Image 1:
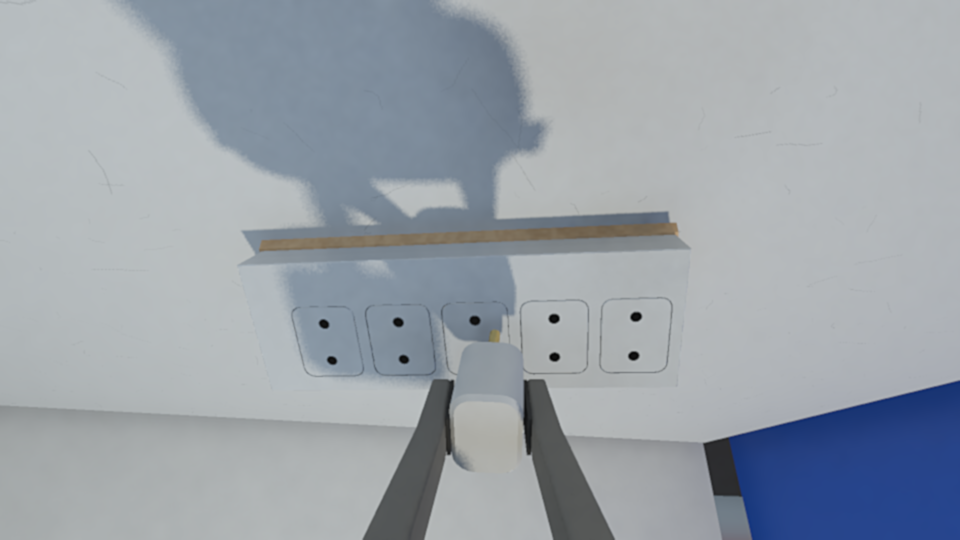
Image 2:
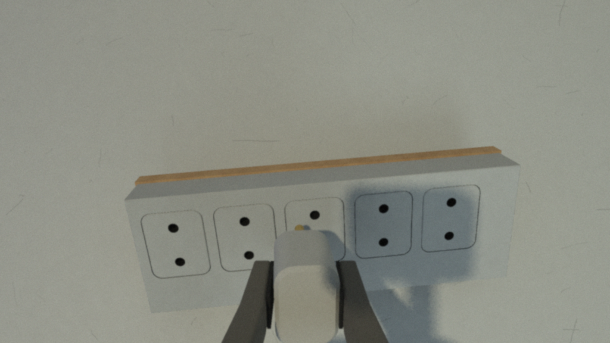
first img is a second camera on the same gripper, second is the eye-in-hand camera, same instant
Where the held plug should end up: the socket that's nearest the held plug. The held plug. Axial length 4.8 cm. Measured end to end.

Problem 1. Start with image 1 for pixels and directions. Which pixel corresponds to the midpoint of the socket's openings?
[476, 339]
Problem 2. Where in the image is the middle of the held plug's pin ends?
[494, 352]
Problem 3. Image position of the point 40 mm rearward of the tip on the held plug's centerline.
[487, 420]
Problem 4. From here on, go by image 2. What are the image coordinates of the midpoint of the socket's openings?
[315, 232]
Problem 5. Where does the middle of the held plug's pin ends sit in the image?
[299, 247]
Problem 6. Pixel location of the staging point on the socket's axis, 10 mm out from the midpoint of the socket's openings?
[318, 242]
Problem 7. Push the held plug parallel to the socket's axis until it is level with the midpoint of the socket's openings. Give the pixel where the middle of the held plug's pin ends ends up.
[297, 234]
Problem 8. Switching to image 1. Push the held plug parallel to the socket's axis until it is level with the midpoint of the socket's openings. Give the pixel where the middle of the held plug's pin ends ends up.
[496, 338]
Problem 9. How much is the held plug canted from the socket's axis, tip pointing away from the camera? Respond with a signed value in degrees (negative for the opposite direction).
-4
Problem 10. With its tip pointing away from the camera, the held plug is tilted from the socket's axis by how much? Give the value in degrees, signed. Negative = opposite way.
-4
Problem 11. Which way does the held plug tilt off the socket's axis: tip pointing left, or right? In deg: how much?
left, 1°
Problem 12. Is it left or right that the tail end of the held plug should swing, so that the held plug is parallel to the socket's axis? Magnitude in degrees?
left, 1°
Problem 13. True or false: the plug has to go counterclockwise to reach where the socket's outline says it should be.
True.
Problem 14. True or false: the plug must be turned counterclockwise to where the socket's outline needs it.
True
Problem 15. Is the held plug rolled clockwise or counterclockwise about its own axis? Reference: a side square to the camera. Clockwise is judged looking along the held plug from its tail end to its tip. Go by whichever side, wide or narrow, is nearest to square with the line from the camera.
counterclockwise
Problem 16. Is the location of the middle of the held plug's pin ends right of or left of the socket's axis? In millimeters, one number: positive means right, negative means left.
9
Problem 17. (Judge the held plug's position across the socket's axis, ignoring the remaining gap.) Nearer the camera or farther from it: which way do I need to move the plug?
Farther from it.
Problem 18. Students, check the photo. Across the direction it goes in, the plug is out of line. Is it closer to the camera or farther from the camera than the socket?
Closer
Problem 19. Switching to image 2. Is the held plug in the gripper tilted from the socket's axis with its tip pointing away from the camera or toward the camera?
away
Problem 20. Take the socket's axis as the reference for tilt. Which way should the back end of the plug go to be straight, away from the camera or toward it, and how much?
Away from the camera, 4 degrees.
